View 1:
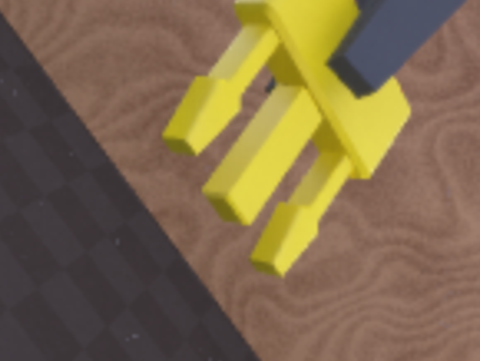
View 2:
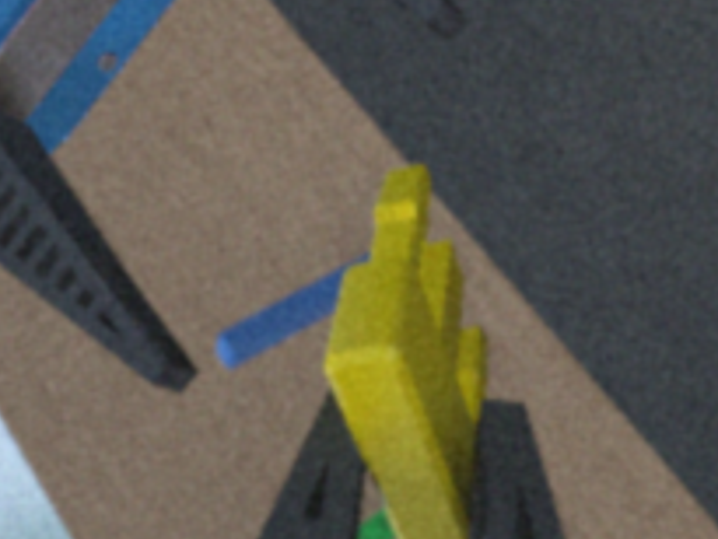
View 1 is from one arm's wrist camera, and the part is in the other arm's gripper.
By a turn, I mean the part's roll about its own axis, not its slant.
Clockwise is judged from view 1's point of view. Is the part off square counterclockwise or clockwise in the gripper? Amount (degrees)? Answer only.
23° clockwise
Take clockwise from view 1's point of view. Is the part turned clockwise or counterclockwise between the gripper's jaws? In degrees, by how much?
23° clockwise
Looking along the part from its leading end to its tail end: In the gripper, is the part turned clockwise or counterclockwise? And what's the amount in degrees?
23° clockwise
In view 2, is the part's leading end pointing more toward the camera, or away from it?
away
